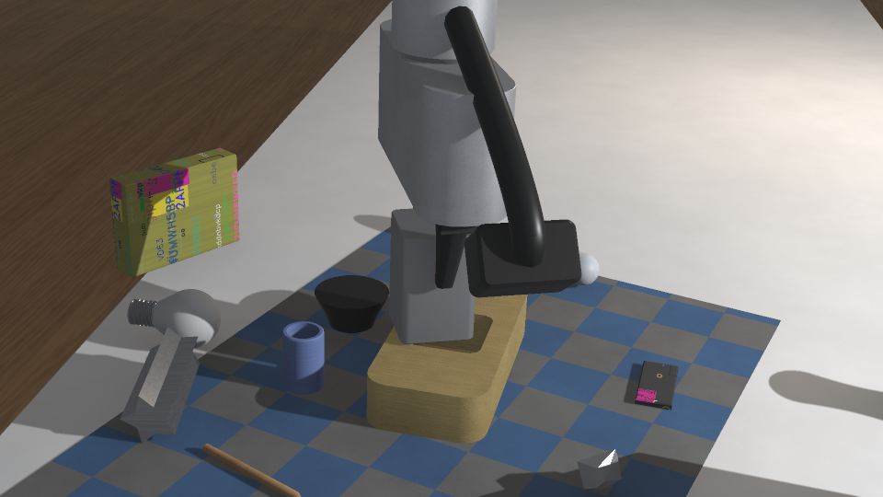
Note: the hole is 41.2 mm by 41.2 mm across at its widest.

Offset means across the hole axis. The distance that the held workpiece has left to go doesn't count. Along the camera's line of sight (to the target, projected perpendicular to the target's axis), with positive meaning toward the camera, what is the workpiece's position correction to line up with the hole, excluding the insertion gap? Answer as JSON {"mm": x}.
{"mm": 2}
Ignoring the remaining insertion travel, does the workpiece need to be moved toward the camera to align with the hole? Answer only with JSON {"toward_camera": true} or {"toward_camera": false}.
{"toward_camera": true}
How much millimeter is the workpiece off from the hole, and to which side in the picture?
9 mm to the left
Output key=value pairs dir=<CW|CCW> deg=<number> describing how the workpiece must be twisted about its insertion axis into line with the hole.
dir=CW deg=26
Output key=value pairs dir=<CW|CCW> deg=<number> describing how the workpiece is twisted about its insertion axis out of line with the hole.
dir=CCW deg=26
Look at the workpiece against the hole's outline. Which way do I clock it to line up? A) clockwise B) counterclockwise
A
